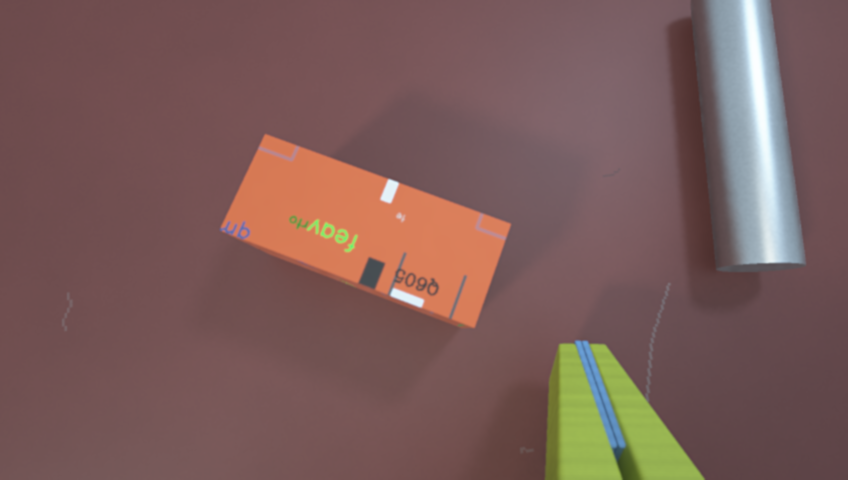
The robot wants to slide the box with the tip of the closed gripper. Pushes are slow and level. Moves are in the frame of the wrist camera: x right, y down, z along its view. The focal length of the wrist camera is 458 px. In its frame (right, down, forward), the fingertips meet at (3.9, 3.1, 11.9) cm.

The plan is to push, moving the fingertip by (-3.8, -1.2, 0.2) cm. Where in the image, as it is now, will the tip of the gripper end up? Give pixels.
(428, 312)

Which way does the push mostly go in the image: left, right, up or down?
left

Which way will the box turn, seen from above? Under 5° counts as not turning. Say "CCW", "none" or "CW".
CW

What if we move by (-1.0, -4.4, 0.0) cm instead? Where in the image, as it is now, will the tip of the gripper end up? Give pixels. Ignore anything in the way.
(534, 187)
